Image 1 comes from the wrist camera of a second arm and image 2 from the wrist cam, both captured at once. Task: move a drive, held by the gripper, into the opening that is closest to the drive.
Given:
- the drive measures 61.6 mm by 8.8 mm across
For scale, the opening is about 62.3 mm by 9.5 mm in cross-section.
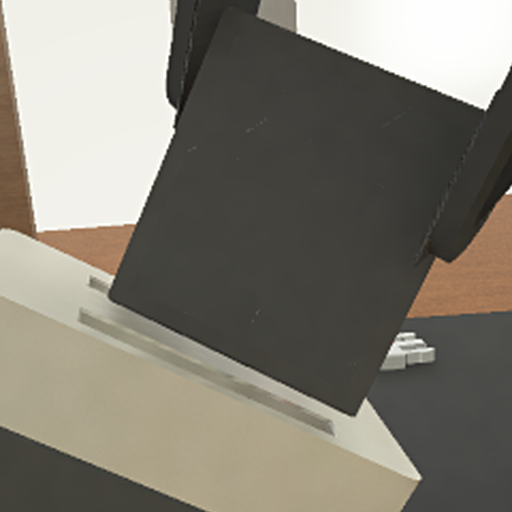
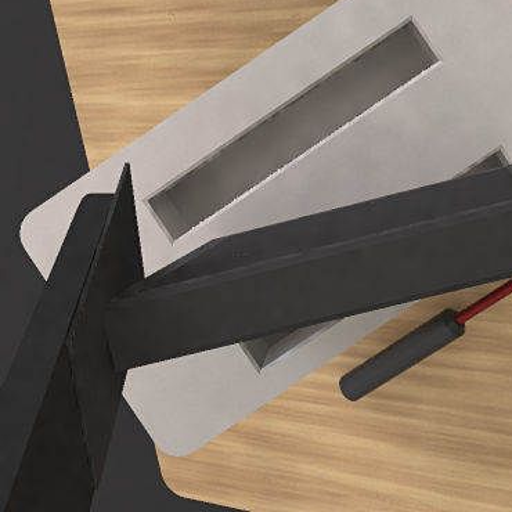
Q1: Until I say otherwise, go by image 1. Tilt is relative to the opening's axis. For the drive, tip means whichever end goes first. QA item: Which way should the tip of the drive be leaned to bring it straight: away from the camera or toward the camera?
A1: The tip should be leaned 2° away from the camera.
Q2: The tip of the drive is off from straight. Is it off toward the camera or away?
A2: toward
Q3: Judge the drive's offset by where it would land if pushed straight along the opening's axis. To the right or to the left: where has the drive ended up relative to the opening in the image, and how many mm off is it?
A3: To the right, 2 mm
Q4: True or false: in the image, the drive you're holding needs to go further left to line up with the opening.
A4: True
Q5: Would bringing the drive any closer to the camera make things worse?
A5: No
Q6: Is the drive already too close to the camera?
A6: No
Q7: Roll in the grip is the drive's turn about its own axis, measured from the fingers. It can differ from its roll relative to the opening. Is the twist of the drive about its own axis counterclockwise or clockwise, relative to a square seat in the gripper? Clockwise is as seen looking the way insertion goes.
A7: counterclockwise
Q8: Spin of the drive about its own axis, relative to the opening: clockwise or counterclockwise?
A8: clockwise
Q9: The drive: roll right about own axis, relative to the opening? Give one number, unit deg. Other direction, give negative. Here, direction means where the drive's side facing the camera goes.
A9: -20
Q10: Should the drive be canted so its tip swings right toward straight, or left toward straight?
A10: Left
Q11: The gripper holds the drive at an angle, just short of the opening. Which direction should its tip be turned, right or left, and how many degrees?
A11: Left, 4 degrees
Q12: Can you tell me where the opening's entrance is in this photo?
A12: [212, 374]
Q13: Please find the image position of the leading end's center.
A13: [230, 355]
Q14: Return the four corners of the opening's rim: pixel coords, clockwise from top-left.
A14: [83, 309], [329, 420], [339, 437], [80, 321]
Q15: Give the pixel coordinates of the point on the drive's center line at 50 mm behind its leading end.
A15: [325, 147]
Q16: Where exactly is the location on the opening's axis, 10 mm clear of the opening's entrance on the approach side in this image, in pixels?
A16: [233, 334]
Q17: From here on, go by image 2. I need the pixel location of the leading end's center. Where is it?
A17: [373, 222]
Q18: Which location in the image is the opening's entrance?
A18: [379, 260]
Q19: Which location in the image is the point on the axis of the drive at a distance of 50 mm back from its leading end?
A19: [349, 261]
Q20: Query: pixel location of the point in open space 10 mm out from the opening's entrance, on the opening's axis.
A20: [380, 269]
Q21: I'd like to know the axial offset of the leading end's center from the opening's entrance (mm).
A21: 4 mm
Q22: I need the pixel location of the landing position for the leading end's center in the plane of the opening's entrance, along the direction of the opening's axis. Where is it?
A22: [373, 220]
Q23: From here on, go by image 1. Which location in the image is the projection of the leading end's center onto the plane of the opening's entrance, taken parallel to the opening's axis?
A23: [222, 368]
